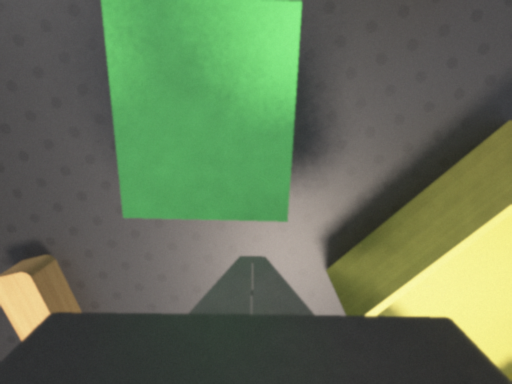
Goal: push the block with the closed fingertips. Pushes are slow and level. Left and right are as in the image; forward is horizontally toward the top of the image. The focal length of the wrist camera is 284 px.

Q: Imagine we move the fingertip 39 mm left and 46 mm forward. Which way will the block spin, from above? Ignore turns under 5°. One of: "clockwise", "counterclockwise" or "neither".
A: clockwise
